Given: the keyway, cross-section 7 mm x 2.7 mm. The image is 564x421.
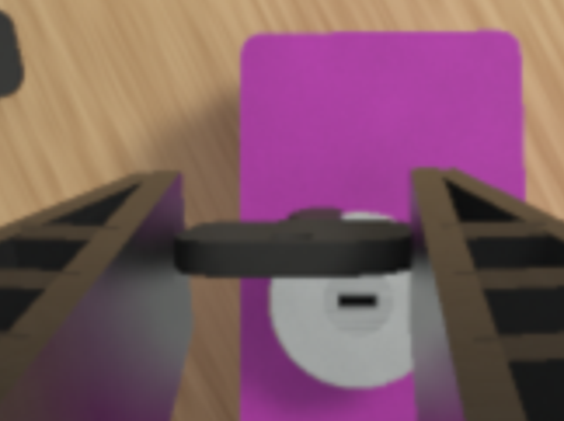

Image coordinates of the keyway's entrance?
[358, 301]
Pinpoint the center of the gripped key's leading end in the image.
[317, 215]
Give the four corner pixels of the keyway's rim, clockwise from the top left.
[338, 293], [378, 293], [378, 308], [338, 308]
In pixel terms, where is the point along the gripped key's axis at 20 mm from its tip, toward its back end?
[307, 230]
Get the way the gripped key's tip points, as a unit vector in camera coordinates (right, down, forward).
[0.06, 0.09, 0.99]
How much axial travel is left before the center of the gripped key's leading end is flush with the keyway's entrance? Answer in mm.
Can't tell exactly when looking along the axis: probably 36 to 55 mm. A look from the side would help.
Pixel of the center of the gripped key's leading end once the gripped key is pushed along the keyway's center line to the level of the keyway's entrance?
[330, 218]
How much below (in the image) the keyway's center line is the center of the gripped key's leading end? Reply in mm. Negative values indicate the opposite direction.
-14.6
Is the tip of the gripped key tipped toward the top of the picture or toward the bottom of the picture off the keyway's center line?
up
